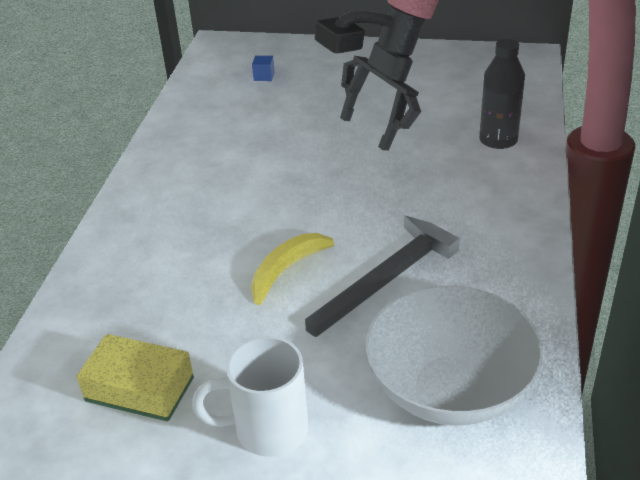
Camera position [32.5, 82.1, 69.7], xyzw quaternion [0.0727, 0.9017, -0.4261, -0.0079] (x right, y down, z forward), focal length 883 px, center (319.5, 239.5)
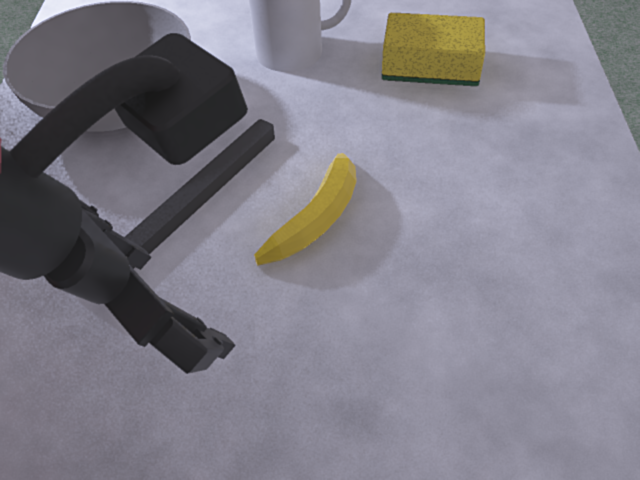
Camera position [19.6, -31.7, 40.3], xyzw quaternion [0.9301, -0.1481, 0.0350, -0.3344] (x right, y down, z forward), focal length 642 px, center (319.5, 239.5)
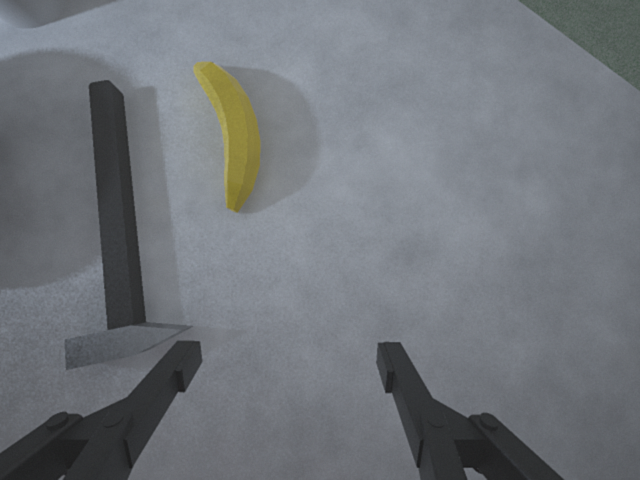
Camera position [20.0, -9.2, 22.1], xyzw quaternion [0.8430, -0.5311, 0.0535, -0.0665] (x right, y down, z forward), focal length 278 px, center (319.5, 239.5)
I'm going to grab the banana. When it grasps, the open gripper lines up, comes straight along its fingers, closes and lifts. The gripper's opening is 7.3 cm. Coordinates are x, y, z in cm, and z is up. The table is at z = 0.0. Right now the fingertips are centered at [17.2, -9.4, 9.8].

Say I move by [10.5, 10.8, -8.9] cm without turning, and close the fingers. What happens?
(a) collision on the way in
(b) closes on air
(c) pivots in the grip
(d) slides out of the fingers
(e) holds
e

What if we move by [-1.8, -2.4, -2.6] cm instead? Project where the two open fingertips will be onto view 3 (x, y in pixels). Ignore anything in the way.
[247, 397] and [394, 397]

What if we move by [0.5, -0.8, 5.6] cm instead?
[143, 402] and [471, 403]

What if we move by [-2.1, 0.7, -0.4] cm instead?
[165, 388] and [338, 389]

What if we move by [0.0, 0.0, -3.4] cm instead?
[227, 336] and [362, 337]

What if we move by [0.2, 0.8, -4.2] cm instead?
[219, 325] and [348, 326]

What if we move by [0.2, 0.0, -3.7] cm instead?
[231, 332] and [363, 333]

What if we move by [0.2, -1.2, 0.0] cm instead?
[230, 359] and [405, 360]

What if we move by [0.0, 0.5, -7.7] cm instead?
[240, 323] and [345, 323]
